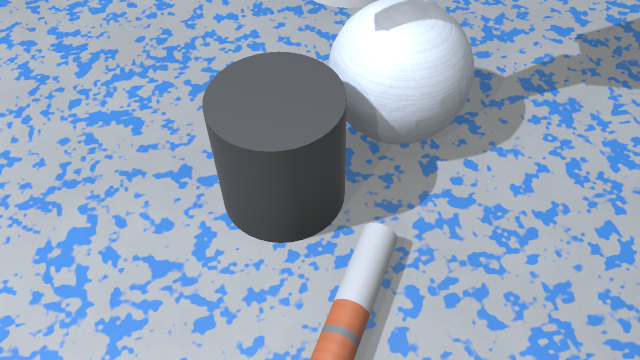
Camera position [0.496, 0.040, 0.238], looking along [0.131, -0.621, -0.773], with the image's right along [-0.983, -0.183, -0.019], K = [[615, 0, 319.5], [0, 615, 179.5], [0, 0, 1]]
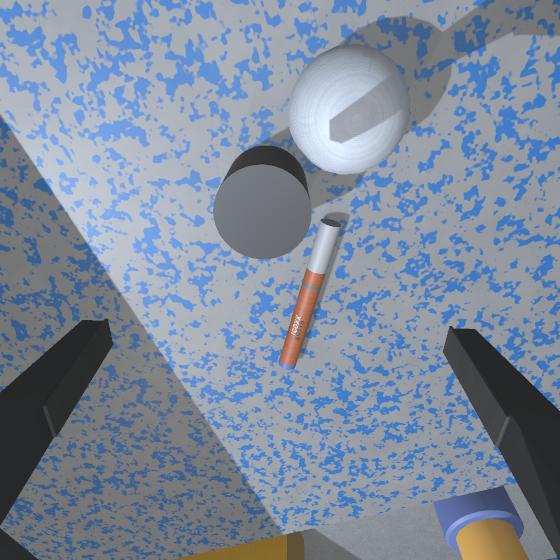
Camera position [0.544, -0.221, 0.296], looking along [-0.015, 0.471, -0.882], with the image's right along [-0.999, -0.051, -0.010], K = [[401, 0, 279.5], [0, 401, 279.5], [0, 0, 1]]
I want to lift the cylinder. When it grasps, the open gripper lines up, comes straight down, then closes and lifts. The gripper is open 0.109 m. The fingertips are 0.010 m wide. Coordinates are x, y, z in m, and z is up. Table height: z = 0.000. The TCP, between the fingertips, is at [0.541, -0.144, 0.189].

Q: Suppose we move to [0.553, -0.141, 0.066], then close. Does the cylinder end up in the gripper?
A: No
